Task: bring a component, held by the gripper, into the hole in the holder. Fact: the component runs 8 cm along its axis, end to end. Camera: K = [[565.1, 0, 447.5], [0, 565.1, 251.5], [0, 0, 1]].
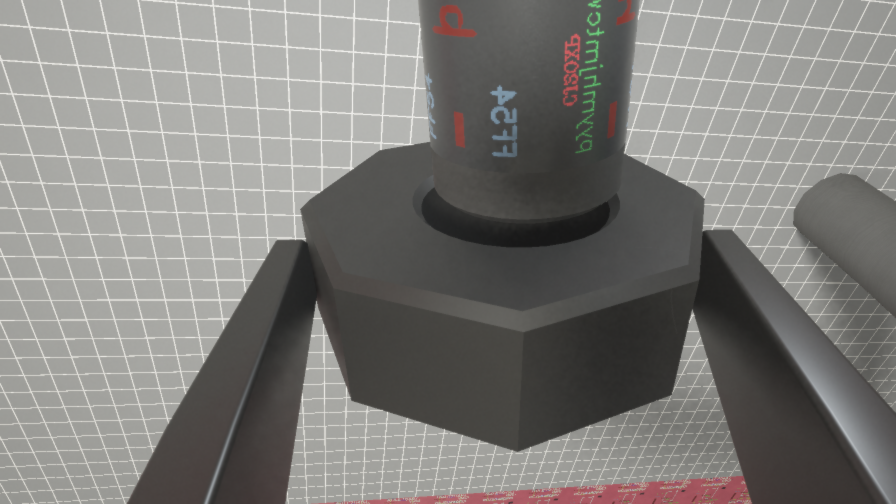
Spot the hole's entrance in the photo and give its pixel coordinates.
(514, 196)

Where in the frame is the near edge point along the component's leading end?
(525, 223)

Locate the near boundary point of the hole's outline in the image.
(511, 242)

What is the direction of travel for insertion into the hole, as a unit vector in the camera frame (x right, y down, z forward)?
[0.03, 0.86, 0.51]

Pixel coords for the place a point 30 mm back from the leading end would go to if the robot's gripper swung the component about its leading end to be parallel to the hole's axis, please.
(531, 50)

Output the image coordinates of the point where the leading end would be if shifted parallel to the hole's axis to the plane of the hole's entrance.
(525, 196)

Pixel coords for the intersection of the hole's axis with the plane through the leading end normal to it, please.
(514, 184)

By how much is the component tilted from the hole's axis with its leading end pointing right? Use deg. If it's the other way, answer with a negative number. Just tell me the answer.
2

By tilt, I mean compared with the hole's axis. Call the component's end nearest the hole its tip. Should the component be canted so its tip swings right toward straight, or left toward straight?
Left

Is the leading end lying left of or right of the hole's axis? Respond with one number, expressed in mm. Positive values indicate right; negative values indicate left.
2.6

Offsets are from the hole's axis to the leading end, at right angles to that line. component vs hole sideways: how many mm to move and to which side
2.6 mm, left
